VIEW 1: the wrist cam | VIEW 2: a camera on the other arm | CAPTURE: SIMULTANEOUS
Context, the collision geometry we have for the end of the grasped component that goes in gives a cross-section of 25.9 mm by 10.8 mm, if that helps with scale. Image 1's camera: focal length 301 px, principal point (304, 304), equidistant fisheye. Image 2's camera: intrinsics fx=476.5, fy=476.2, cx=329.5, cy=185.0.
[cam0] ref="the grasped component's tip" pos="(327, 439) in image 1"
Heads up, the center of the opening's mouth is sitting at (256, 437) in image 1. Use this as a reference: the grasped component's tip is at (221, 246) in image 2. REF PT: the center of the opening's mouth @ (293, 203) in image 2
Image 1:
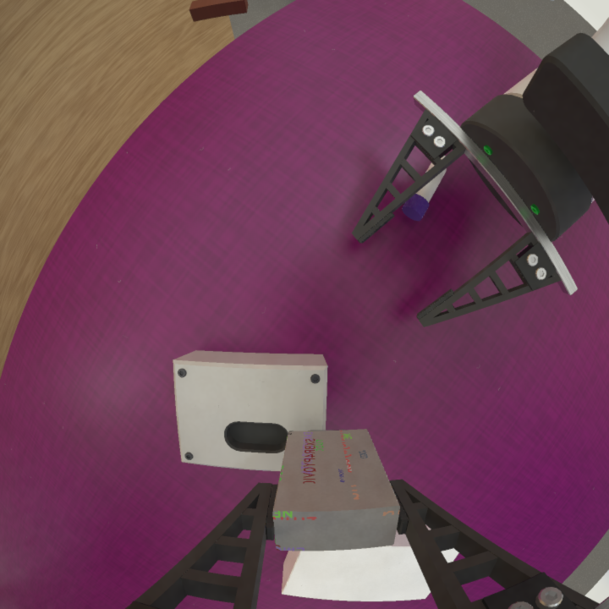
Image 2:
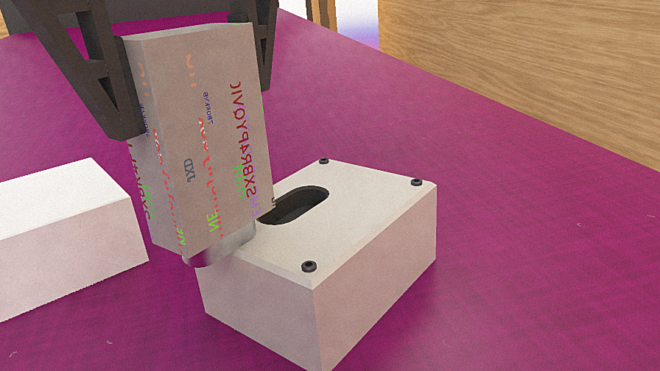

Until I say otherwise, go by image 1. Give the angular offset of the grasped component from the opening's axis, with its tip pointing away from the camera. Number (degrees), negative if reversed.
-1
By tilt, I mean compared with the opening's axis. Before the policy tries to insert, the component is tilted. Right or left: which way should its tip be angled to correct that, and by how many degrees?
Left, 2 degrees
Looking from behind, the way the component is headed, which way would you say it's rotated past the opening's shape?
Counterclockwise.
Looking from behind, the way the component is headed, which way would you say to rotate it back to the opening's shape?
Clockwise.
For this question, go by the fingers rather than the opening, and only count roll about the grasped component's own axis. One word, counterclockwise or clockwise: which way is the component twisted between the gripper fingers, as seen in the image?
counterclockwise
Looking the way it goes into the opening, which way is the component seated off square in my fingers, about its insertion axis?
Counterclockwise
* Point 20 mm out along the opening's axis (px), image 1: (249, 457)
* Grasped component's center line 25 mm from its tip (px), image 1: (330, 466)
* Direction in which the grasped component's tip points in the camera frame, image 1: [0.03, 0.00, 1.00]
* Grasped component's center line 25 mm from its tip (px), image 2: (207, 171)
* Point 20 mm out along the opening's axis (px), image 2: (286, 151)
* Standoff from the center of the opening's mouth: 1 mm
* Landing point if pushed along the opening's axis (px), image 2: (221, 248)
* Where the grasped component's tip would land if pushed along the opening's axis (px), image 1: (327, 439)
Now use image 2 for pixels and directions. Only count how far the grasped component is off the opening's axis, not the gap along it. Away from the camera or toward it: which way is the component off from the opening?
toward
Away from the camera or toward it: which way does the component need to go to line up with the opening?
away
